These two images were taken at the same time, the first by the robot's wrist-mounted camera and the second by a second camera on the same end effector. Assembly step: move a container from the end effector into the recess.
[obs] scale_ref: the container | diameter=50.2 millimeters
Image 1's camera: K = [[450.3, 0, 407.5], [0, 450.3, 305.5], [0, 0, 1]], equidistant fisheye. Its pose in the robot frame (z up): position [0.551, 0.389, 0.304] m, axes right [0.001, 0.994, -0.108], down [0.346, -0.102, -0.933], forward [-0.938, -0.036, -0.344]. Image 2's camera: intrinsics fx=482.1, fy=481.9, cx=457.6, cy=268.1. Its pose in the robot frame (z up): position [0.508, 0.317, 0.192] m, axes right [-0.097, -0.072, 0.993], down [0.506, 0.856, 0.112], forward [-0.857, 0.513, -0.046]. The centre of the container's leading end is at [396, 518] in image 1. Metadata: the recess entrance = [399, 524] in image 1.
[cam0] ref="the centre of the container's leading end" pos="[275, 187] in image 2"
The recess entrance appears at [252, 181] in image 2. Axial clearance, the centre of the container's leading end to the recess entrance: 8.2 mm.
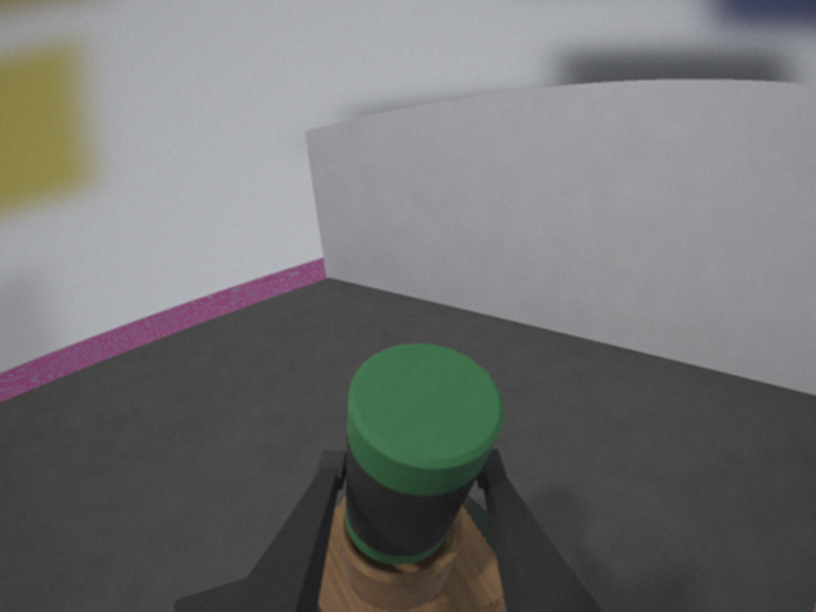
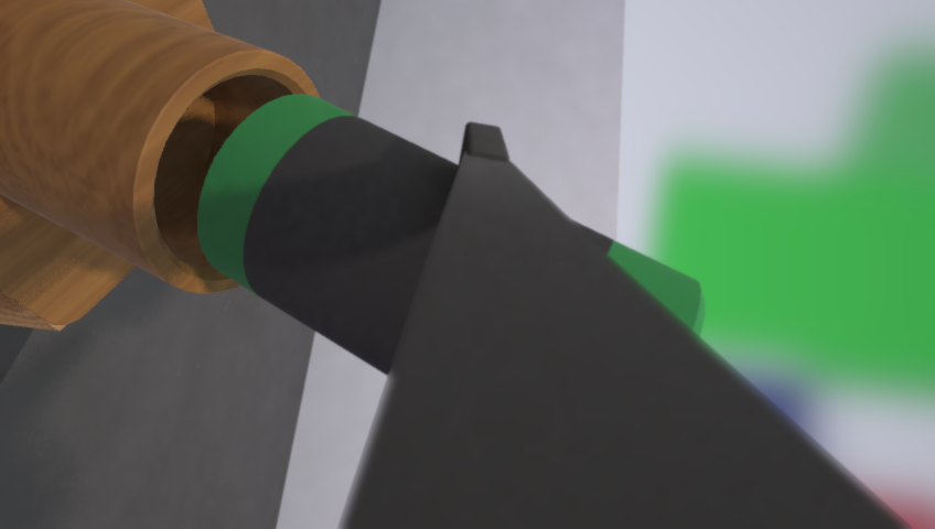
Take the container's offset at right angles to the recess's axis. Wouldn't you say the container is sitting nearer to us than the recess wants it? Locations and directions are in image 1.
Yes

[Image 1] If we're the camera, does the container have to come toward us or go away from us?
away from us

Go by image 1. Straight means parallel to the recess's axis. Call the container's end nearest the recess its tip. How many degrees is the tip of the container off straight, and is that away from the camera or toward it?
2°, away from the camera

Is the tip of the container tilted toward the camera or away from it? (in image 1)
away

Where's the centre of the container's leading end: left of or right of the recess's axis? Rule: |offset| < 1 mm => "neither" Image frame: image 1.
left

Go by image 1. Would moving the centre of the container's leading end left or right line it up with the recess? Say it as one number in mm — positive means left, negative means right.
-1.4

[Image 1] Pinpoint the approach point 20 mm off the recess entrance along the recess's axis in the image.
[400, 507]

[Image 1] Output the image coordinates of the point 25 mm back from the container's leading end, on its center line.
[402, 497]

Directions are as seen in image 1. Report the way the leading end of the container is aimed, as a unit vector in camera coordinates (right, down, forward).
[-0.12, 0.76, 0.64]

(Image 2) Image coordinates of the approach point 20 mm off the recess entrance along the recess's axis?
[314, 208]

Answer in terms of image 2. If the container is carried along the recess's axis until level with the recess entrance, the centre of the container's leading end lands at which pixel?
[250, 176]

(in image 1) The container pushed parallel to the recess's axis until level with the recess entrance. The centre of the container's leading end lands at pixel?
[396, 524]

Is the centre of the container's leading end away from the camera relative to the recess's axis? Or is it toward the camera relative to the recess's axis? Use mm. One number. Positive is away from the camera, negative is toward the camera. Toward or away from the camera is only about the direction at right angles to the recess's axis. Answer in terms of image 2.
-1.3

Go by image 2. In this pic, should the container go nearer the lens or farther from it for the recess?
Farther
